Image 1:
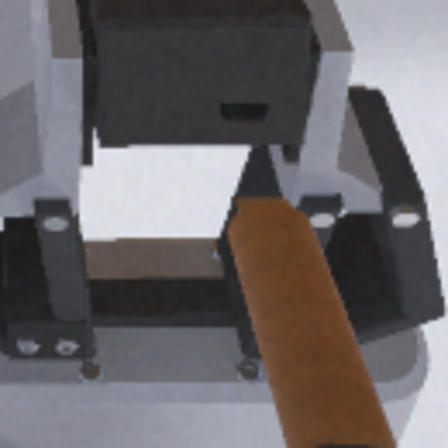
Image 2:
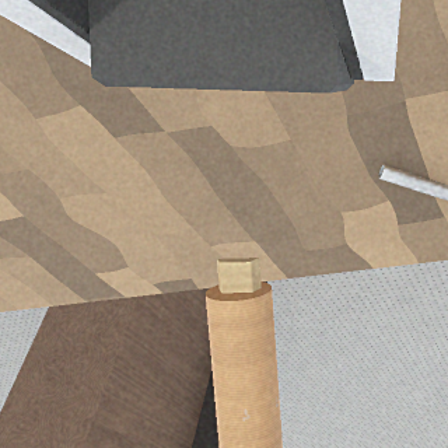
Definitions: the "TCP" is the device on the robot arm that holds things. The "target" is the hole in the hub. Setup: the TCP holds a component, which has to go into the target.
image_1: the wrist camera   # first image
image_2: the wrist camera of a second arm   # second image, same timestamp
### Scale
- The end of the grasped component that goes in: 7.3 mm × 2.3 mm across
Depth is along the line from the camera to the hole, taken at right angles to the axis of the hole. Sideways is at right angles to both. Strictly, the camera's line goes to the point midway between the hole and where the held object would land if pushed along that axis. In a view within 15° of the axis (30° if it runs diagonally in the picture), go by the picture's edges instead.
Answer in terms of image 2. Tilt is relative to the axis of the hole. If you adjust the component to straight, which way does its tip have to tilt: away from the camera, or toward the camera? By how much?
Away from the camera, 2 degrees

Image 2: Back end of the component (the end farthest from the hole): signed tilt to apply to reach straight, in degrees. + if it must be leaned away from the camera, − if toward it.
-2°

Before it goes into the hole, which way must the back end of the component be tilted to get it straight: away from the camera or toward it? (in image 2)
The back end must be tilted 2° toward the camera.

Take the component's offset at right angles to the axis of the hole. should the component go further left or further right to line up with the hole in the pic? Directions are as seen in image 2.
further left

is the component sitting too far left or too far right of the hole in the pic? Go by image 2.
too far right

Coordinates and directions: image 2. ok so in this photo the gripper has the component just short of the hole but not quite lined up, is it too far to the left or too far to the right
too far to the right

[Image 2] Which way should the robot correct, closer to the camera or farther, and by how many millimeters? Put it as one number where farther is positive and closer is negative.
-5.1 mm

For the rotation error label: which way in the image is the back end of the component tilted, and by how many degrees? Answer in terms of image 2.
Right, 4°

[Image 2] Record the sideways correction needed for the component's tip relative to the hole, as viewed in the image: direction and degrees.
Right, 4°
